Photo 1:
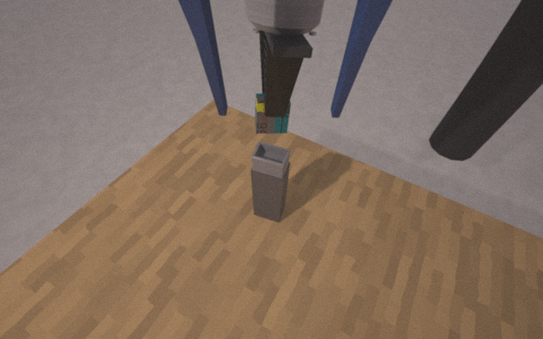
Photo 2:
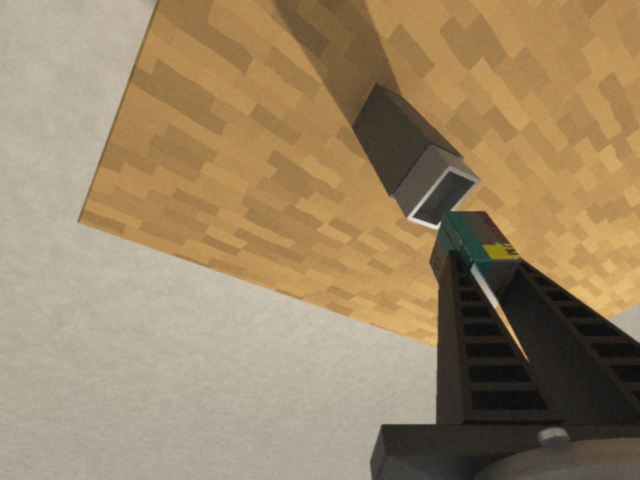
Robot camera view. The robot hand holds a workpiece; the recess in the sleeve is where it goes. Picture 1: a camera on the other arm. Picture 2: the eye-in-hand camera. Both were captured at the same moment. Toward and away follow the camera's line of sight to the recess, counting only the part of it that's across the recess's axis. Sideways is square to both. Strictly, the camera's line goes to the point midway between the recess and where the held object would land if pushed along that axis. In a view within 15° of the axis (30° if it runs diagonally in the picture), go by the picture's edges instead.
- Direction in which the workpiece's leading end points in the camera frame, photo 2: [0.00, -0.63, 0.78]
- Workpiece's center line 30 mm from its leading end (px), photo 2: (482, 287)
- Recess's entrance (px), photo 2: (442, 200)
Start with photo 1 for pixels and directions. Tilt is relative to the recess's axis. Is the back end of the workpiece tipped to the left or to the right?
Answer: right
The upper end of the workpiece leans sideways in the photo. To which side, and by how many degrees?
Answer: Right, 3°
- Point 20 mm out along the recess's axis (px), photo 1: (271, 138)
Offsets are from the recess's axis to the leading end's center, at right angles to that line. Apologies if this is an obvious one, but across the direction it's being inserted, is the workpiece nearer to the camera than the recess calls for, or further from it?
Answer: further
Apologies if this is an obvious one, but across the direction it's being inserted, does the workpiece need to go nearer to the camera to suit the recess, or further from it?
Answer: nearer
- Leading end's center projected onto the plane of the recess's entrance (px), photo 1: (270, 148)
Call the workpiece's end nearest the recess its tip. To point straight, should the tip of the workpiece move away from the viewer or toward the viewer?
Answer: away
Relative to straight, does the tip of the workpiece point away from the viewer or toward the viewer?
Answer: toward
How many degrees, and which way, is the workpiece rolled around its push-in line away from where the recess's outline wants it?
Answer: 26° counterclockwise.
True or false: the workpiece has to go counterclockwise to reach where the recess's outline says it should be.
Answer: False.
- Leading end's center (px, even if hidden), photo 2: (454, 237)
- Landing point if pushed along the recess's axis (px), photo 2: (430, 202)
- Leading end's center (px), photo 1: (270, 128)
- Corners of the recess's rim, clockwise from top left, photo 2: (449, 170), (475, 182), (436, 225), (411, 217)
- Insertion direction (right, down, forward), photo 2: [-0.14, -0.68, 0.72]
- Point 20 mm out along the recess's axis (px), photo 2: (461, 225)
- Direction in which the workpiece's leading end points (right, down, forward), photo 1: [-0.08, 0.72, 0.68]
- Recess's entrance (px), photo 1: (271, 152)
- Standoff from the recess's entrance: 26.8 mm
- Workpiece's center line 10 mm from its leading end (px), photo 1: (271, 119)
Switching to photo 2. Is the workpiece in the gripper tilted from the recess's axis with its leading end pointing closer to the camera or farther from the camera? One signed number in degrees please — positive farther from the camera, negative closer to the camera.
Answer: +9
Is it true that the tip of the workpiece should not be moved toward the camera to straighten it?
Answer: No
